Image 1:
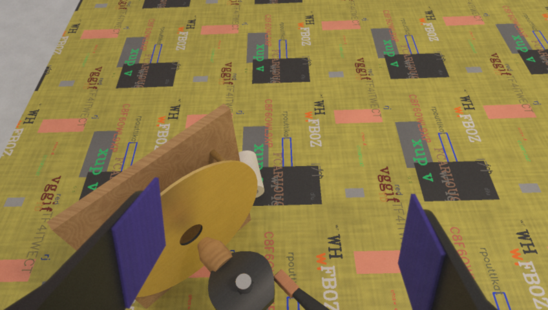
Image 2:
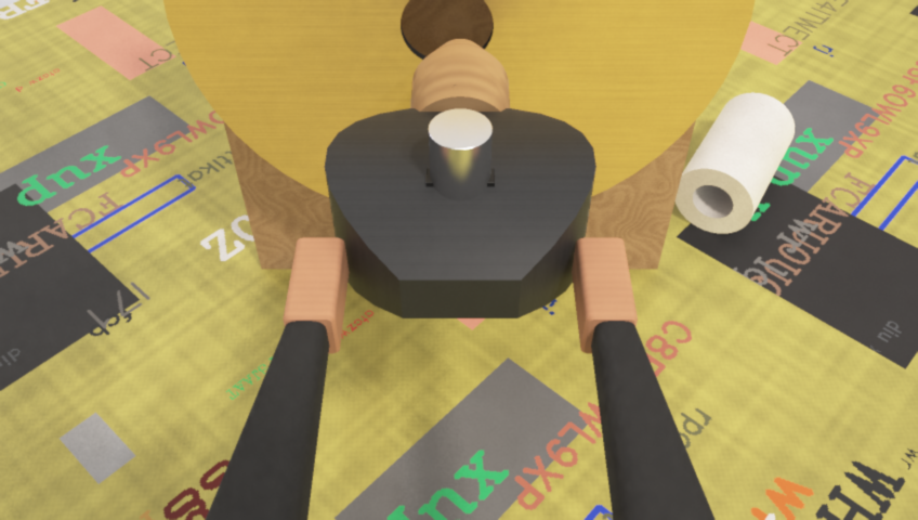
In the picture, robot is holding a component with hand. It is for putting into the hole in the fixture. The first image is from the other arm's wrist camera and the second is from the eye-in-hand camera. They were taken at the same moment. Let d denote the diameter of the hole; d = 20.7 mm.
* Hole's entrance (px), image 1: (191,234)
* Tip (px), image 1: (203,242)
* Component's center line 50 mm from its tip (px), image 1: (246,291)
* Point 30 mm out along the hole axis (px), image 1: (216,262)
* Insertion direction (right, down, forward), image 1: [-0.69, -0.57, 0.44]
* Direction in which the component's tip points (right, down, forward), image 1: [-0.69, -0.57, 0.44]
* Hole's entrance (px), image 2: (447,26)
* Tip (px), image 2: (460,59)
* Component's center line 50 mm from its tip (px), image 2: (460,224)
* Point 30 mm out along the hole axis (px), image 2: (445,110)
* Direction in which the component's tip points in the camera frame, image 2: [0.00, -0.74, 0.67]
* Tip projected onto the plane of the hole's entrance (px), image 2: (460,32)
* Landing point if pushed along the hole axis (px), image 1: (194,233)
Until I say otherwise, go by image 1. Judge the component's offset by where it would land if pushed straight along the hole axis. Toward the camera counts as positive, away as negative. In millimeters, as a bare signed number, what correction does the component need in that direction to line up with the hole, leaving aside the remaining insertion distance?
2
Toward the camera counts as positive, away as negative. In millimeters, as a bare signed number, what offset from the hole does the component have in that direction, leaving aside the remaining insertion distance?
-2
